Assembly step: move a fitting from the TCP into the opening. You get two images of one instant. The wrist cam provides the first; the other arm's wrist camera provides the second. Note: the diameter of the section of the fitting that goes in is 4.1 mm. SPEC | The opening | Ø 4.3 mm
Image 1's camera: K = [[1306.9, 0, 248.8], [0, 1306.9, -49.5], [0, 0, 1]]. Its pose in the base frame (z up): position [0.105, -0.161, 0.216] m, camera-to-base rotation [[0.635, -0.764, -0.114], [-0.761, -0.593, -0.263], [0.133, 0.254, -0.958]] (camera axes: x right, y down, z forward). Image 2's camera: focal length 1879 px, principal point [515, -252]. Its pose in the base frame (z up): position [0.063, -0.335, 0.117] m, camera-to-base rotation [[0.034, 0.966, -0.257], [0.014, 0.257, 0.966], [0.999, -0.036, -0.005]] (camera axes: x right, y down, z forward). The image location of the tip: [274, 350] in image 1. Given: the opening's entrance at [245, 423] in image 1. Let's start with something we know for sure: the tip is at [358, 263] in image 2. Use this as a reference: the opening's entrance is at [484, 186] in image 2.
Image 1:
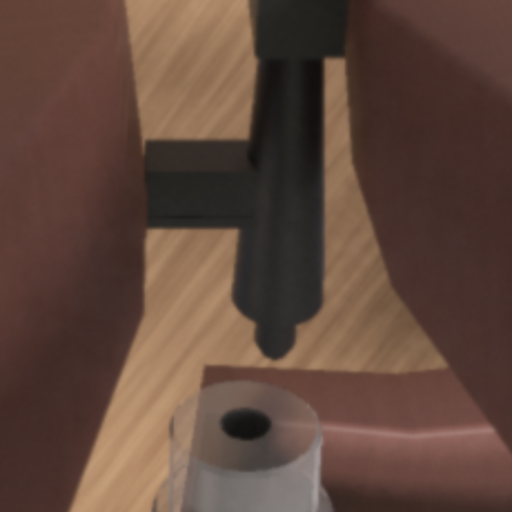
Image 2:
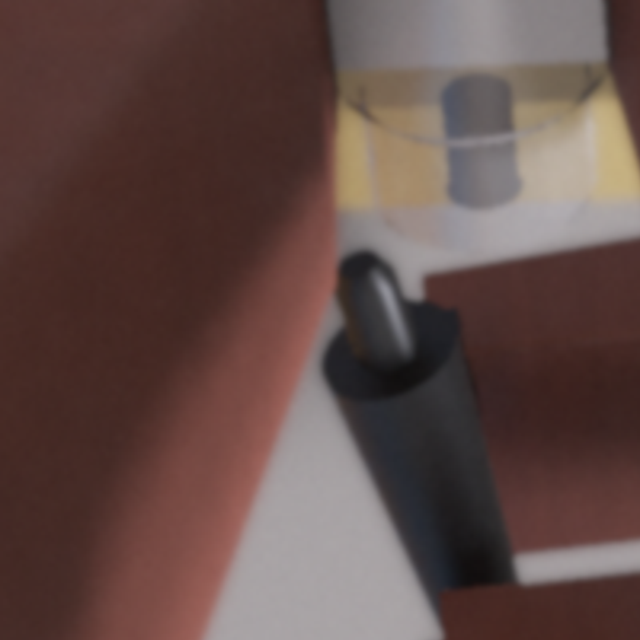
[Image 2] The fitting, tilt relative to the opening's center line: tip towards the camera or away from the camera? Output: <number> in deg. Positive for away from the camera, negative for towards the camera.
0

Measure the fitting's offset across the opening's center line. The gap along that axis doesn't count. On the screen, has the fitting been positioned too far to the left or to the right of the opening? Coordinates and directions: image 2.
It has been positioned too far to the left.

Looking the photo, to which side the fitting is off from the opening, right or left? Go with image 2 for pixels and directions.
Left

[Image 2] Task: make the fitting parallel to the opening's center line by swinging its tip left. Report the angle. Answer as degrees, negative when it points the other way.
-10

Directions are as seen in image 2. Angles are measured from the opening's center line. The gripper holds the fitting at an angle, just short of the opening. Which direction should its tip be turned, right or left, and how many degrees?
Right, 10 degrees

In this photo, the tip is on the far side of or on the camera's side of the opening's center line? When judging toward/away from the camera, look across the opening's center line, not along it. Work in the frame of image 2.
Camera's side

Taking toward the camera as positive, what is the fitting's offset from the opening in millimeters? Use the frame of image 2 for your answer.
2.9 mm
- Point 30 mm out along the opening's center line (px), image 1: [256, 117]
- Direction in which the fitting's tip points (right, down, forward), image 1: [-0.04, 0.89, 0.45]
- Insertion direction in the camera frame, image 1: [-0.03, 0.96, 0.28]
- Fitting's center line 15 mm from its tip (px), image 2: [422, 444]
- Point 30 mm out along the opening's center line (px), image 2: [517, 549]
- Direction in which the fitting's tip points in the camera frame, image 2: [-0.24, -0.88, -0.40]
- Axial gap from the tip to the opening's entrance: 2.3 mm
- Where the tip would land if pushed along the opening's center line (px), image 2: [354, 232]
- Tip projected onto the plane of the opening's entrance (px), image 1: [273, 370]

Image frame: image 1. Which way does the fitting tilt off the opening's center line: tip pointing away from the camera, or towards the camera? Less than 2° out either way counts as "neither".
Away

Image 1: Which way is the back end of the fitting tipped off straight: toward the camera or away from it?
The back end is tipped toward the camera.
